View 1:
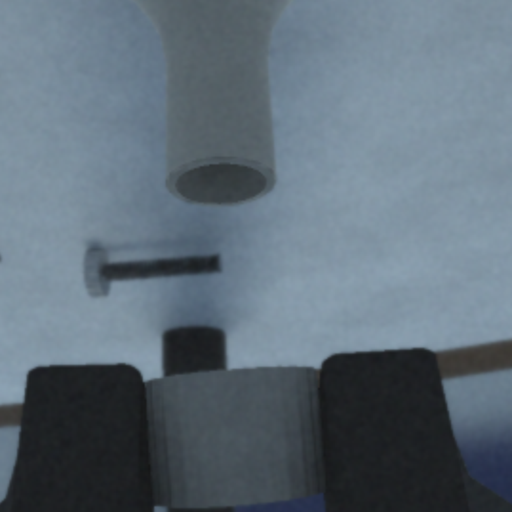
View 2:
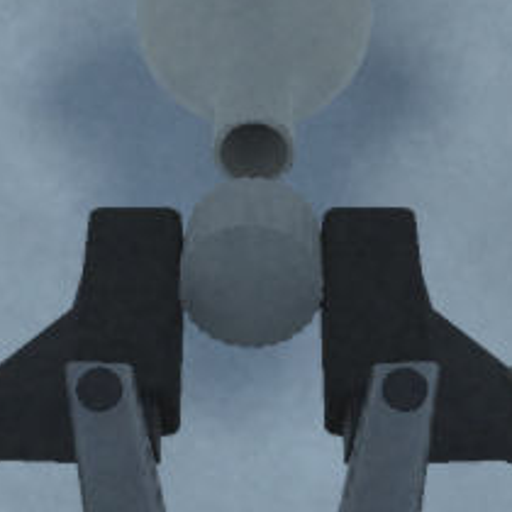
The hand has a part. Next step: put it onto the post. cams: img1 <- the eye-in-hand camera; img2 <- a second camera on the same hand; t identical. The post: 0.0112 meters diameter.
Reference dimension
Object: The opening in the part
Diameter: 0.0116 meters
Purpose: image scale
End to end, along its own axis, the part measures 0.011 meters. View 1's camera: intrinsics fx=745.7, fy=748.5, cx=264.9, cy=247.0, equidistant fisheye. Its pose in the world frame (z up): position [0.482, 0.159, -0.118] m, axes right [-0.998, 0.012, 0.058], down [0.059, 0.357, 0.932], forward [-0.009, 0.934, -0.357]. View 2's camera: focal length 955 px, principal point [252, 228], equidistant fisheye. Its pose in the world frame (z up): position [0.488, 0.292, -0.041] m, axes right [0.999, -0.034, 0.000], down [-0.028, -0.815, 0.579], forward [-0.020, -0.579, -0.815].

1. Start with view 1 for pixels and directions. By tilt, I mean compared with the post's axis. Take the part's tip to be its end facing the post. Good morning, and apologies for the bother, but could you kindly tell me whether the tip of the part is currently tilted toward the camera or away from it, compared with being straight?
Toward
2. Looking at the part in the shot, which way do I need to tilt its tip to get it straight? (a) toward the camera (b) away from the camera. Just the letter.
b
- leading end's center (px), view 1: [230, 377]
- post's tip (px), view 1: [221, 184]
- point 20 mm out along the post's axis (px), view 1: [229, 384]
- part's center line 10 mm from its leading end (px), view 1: [239, 485]
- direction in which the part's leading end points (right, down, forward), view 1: [-0.09, -0.96, 0.25]
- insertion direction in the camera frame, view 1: [-0.06, -0.93, 0.36]
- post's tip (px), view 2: [254, 152]
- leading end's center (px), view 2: [253, 237]
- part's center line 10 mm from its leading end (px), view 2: [250, 283]
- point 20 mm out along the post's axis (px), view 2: [254, 241]
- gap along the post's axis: 19.3 mm
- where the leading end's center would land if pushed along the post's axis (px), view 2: [253, 152]
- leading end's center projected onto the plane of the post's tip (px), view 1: [222, 185]
